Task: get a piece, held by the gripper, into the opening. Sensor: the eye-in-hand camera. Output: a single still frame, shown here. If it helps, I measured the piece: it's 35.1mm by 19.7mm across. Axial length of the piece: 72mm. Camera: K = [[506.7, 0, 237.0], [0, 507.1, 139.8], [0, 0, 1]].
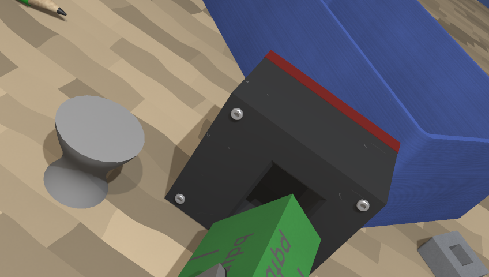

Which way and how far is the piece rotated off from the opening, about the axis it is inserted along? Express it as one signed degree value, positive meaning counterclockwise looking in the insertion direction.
-25.3°
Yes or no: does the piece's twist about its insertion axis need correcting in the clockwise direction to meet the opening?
No
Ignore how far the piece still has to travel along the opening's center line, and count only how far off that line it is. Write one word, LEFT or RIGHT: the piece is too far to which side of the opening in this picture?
RIGHT
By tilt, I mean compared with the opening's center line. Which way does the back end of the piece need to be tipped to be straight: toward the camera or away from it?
The back end needs to be tipped away from the camera.
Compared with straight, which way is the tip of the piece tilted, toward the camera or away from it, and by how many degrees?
Away from the camera, 2.9°
